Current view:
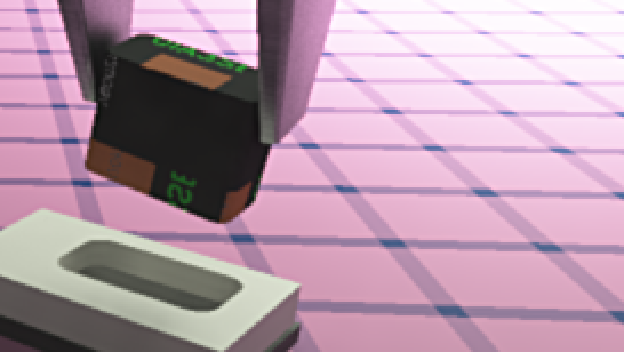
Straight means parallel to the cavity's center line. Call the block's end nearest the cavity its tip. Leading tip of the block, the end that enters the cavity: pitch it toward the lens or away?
Toward the lens
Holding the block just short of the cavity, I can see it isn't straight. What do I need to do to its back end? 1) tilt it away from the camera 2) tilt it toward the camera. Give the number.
1
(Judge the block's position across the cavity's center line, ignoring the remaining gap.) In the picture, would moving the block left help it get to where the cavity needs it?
Yes
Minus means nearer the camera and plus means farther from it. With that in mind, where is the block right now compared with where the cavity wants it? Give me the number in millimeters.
+4.3 mm
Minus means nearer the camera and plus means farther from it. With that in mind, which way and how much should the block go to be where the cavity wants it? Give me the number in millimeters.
-4.3 mm
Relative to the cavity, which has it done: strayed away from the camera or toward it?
away
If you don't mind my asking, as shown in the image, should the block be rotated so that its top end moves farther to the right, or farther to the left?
Its top end should move 6.0° farther to the left.
